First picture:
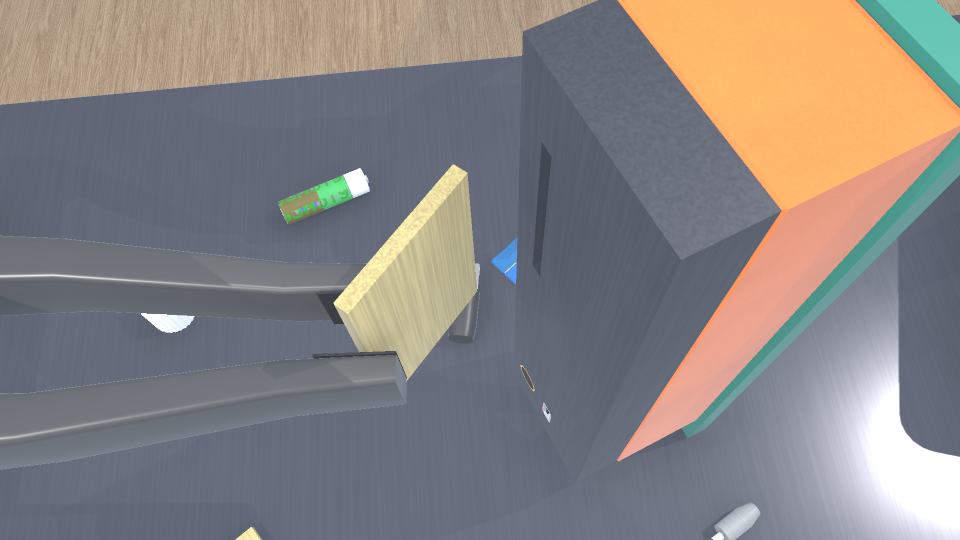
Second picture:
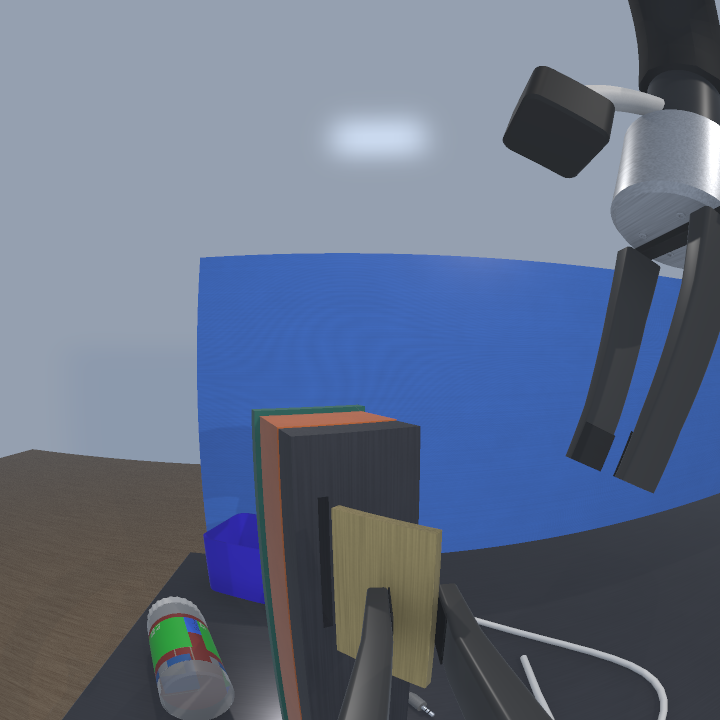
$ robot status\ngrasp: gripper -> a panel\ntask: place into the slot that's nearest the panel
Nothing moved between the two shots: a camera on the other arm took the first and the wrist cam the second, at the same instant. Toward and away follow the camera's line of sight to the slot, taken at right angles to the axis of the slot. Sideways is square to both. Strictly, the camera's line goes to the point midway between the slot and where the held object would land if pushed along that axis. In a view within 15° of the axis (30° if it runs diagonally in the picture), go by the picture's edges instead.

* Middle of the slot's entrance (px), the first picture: (540, 218)
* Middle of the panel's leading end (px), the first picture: (467, 236)
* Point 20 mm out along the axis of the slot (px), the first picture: (474, 249)
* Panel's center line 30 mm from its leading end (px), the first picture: (395, 324)
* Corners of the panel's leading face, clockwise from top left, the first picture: (453, 163), (468, 172), (477, 290), (466, 283)
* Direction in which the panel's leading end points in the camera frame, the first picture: [0.59, -0.74, 0.33]
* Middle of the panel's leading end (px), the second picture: (337, 584)
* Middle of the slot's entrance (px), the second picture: (325, 567)
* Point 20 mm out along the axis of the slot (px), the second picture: (343, 589)
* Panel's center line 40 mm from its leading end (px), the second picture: (430, 617)
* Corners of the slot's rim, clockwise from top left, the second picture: (317, 497), (328, 496), (333, 625), (323, 628)
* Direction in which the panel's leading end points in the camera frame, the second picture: [-0.79, 0.02, 0.62]
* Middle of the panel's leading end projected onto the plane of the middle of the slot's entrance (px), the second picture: (319, 561)
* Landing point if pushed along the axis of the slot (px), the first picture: (536, 204)
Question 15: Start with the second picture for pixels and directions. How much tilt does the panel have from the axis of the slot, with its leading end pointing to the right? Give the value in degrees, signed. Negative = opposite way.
-23
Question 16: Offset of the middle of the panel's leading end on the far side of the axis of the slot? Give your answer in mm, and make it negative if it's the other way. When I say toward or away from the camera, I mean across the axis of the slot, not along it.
-4.3
